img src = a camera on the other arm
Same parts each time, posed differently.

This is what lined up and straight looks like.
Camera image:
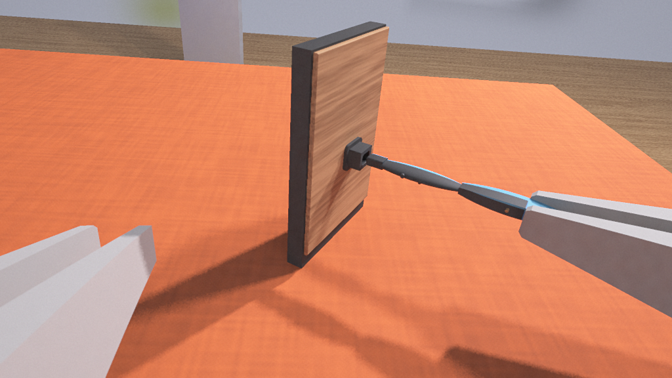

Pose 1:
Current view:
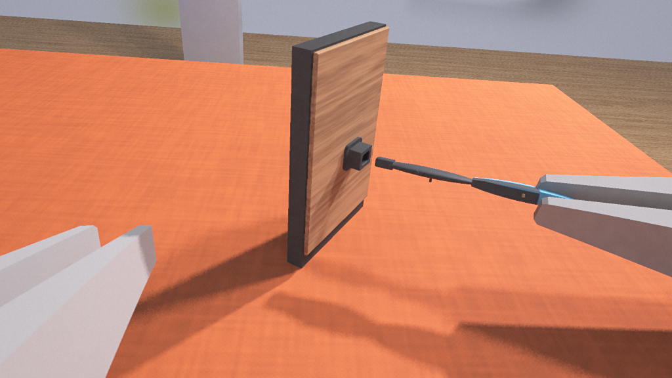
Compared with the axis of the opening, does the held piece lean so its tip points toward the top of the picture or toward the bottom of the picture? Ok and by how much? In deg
down, 6 deg

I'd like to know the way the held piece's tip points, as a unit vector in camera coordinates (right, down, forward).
[-0.95, -0.22, 0.23]

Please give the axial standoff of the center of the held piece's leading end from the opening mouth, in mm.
5.5 mm

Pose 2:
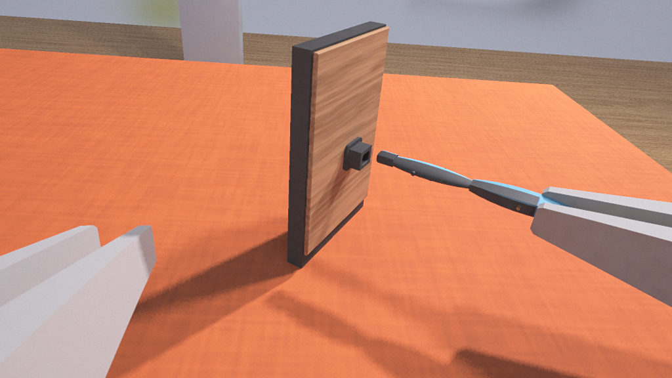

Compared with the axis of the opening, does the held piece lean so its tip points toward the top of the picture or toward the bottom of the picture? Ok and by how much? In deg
0 deg

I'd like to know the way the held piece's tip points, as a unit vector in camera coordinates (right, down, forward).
[-0.87, -0.31, 0.39]

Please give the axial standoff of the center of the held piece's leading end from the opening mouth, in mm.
5.3 mm

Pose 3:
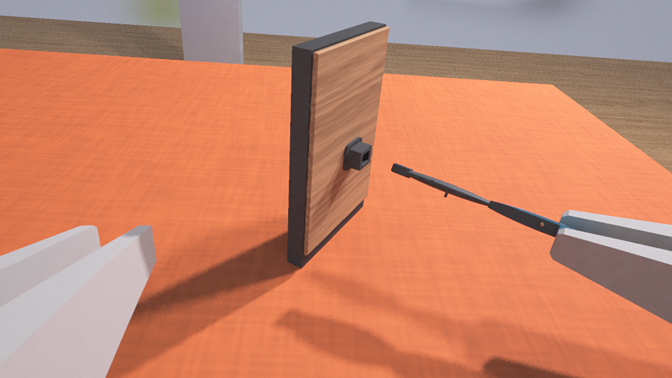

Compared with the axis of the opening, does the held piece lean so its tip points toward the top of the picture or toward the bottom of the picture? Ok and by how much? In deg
up, 3 deg

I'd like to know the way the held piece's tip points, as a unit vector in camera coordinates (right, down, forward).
[-0.87, -0.37, 0.33]

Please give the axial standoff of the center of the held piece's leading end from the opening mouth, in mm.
15.5 mm

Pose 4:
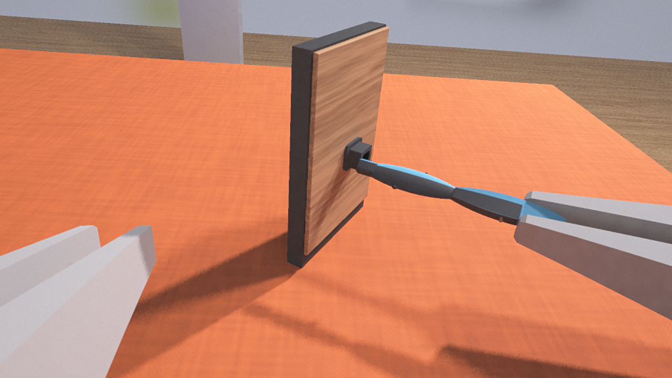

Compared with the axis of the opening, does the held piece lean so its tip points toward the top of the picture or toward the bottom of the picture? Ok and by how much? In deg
down, 2 deg

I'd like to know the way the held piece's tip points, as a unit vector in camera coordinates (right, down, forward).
[-0.91, -0.29, 0.30]

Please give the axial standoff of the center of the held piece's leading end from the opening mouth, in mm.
0.4 mm

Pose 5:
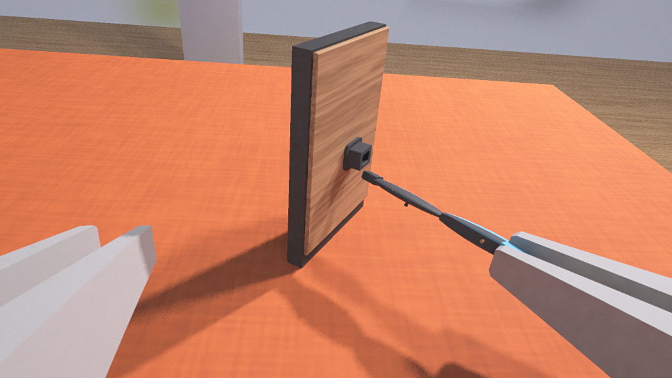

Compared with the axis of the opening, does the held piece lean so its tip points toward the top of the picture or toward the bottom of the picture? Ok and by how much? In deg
up, 8 deg

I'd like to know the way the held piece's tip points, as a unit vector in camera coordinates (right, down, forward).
[-0.71, -0.42, 0.57]

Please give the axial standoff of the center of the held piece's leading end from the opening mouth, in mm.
0.9 mm

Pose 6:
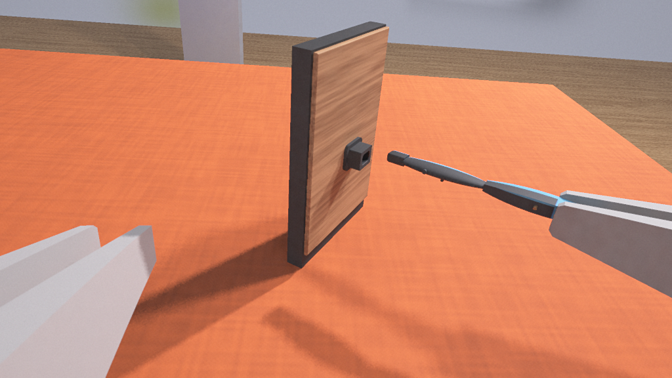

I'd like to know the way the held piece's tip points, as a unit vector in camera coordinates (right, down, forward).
[-0.84, -0.31, 0.44]

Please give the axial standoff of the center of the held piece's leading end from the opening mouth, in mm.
11.6 mm

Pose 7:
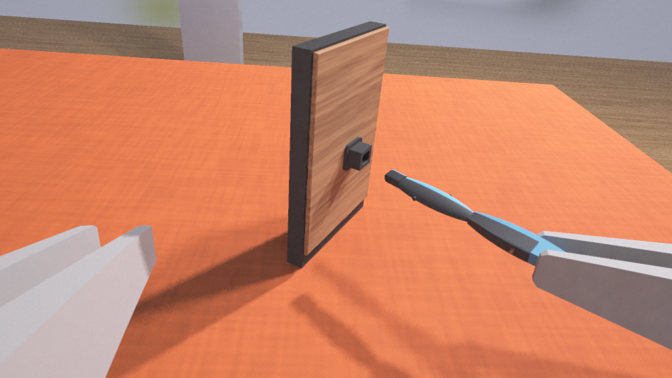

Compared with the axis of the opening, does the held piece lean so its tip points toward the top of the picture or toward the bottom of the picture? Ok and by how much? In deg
up, 8 deg

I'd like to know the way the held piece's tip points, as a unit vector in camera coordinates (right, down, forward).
[-0.70, -0.41, 0.58]

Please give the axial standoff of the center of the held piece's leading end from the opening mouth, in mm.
12.5 mm
